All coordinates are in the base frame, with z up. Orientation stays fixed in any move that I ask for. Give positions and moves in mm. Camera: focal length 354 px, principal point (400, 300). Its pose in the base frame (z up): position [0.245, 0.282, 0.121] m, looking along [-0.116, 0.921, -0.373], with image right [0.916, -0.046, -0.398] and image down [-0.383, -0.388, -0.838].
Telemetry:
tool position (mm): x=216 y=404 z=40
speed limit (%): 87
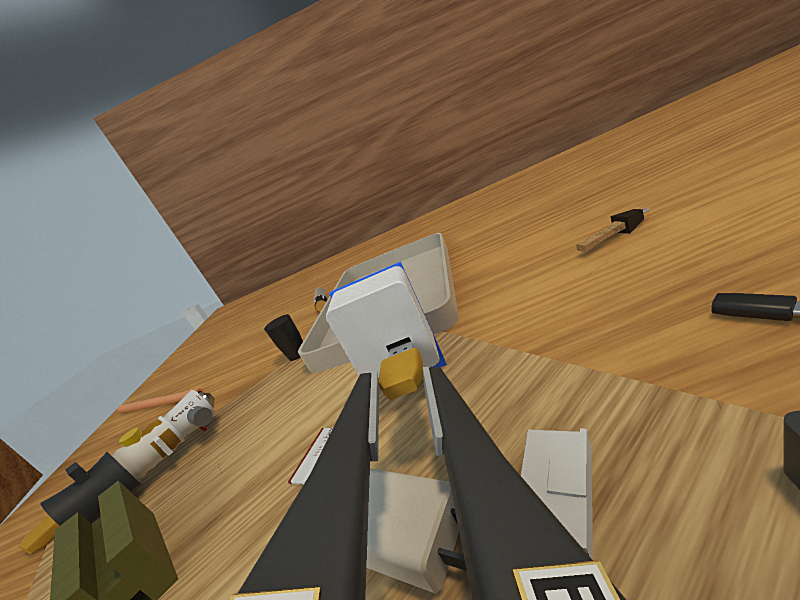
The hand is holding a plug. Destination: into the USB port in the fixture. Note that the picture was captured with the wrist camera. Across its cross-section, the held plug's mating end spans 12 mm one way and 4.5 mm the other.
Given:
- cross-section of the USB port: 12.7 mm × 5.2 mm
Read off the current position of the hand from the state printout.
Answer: x=216 y=404 z=40

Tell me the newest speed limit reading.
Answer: 87%

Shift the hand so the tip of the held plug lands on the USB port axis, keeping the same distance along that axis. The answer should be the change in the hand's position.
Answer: x=-1 y=0 z=1
